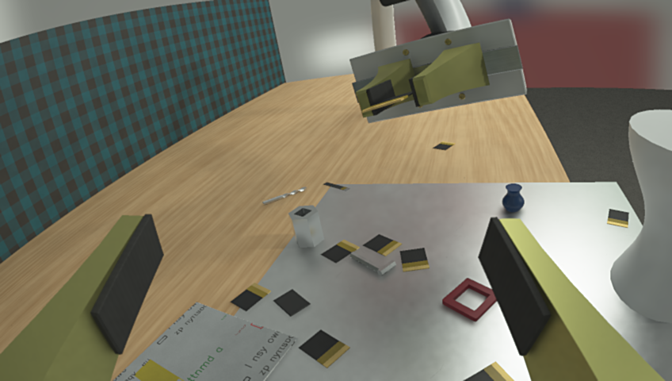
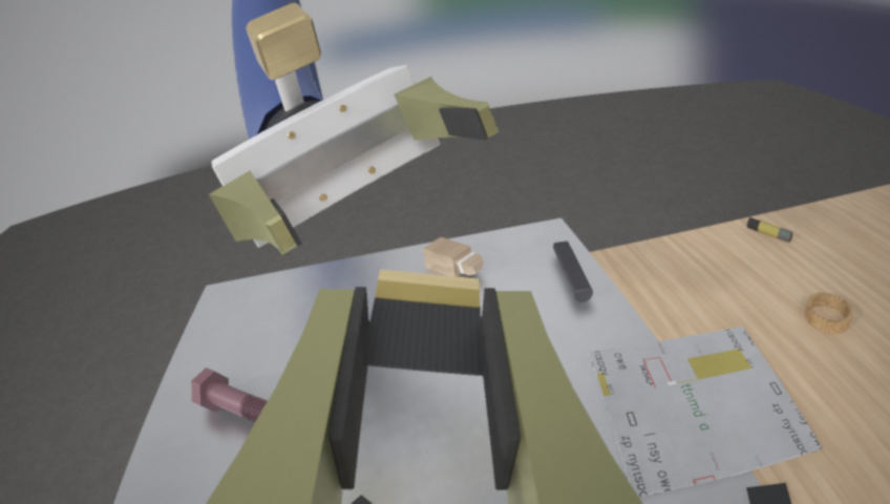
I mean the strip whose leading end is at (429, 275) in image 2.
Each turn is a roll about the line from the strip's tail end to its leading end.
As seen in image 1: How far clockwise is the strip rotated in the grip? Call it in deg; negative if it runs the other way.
-5
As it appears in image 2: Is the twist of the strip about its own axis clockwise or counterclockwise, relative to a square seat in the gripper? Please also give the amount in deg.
clockwise, 5 degrees
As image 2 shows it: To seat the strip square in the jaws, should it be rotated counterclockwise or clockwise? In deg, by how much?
counterclockwise, 5 degrees
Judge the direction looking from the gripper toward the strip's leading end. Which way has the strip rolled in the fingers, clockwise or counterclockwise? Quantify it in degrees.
clockwise, 5 degrees
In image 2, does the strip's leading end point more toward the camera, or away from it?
away
